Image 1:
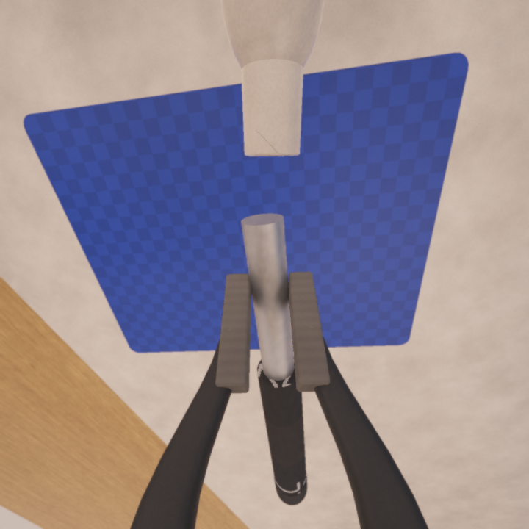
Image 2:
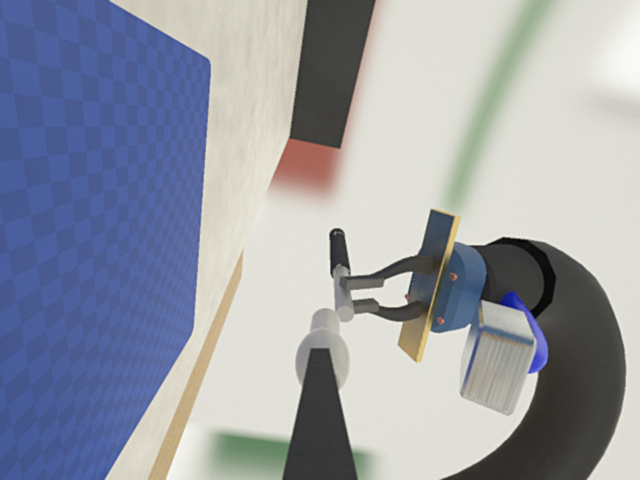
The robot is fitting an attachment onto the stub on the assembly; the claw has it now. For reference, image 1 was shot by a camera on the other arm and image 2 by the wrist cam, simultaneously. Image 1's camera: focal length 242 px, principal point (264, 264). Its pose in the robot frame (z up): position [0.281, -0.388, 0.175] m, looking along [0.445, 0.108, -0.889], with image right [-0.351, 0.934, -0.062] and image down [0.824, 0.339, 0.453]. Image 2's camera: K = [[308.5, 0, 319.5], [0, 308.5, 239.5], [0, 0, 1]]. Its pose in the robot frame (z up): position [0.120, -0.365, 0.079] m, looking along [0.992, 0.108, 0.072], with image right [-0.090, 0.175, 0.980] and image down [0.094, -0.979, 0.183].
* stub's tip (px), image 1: (262, 219)
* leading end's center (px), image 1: (272, 155)
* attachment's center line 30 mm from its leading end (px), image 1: (272, 12)
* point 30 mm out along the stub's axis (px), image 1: (246, 78)
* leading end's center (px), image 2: (325, 321)
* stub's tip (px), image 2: (344, 314)
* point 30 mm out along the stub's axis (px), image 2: (348, 350)
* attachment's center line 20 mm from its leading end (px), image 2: (324, 342)
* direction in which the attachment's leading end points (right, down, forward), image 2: [0.05, -0.25, 0.97]
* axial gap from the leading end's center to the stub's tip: 14.6 mm
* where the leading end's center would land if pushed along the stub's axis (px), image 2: (325, 305)
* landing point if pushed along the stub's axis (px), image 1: (276, 207)
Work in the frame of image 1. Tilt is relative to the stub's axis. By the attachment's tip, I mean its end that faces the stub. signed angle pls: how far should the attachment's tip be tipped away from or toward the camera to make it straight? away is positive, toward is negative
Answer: +3°
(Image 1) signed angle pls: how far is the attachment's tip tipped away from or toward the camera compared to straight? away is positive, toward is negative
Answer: -3°
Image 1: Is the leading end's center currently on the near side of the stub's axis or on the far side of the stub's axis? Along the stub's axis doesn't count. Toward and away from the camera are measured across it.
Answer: far side
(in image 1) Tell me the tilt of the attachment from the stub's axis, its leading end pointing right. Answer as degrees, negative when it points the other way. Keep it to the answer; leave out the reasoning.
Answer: -5
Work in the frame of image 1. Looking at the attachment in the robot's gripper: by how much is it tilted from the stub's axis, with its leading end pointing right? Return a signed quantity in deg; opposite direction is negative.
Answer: -5
